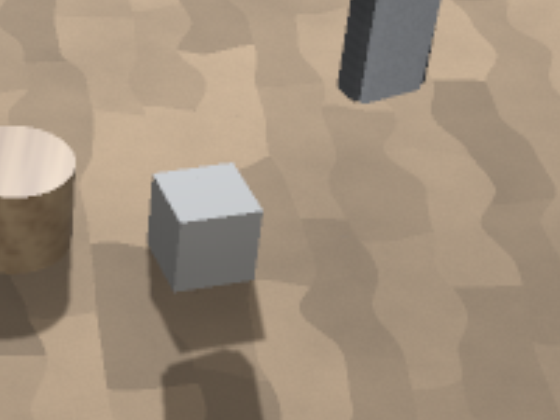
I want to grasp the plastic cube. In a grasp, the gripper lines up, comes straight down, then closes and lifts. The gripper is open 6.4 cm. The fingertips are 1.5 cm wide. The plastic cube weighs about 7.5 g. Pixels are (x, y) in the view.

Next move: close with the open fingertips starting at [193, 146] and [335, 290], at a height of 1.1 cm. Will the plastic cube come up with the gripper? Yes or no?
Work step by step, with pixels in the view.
Way in: clear.
The fingers overlap it by 0.9 cm from their tips.
Width at the pads: 2.0 cm
Once gripped, the pads press on it about 5° from head-on.
Weight: about 7.5 g
Center of mass: [203, 227], 0.9 cm horizontally from the middle of where it's gripped
The pads can hold that.
Answer: Yes
